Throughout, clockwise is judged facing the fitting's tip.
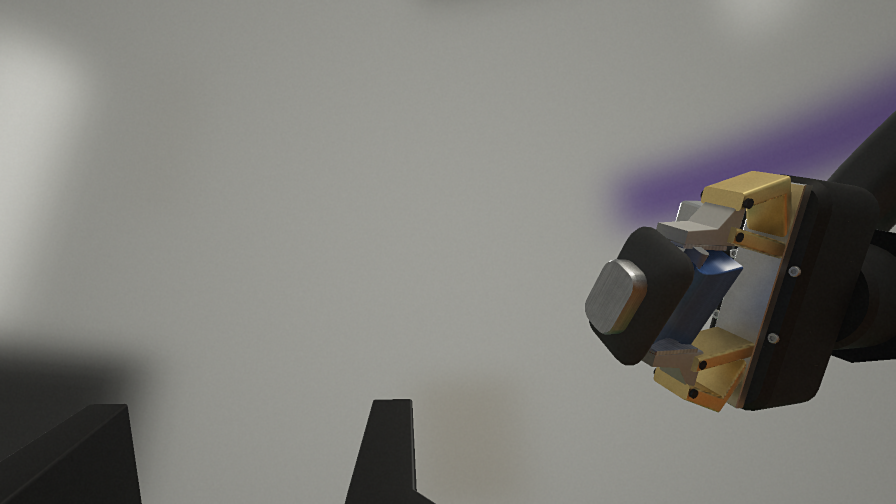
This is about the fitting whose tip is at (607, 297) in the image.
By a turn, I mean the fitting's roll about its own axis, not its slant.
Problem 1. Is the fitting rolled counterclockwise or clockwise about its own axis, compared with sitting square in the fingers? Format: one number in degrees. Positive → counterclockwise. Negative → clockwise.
-18.6
